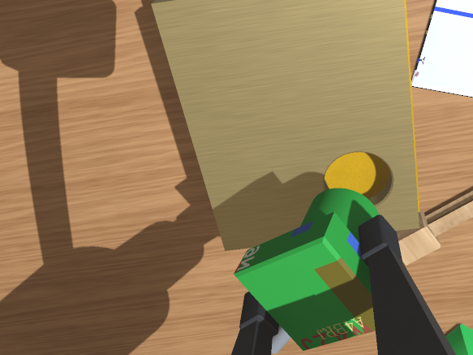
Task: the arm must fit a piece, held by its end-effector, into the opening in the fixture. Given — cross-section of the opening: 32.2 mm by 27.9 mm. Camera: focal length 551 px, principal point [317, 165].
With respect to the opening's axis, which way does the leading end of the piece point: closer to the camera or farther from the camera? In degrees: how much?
1 degree closer

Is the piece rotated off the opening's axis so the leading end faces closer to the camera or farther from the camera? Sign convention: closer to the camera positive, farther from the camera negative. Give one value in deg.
+1

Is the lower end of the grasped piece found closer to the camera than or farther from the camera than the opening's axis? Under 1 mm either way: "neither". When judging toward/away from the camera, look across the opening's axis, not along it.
Closer

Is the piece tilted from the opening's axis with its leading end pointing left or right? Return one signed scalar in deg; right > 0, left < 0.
+16

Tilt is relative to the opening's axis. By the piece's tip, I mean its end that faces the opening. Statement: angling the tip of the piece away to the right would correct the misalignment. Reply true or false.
false

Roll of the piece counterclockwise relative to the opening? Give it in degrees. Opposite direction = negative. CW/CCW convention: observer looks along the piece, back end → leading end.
+29

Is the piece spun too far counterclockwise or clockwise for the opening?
Counterclockwise

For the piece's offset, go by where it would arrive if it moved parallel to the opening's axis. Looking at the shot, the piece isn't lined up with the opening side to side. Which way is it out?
Left

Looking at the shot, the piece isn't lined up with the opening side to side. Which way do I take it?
Right
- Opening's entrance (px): [358, 182]
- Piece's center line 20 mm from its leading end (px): [330, 252]
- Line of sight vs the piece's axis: 41 degrees
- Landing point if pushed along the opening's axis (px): [342, 178]
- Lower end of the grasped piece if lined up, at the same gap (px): [362, 221]
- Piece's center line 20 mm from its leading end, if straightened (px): [347, 251]
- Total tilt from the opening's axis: 16 degrees
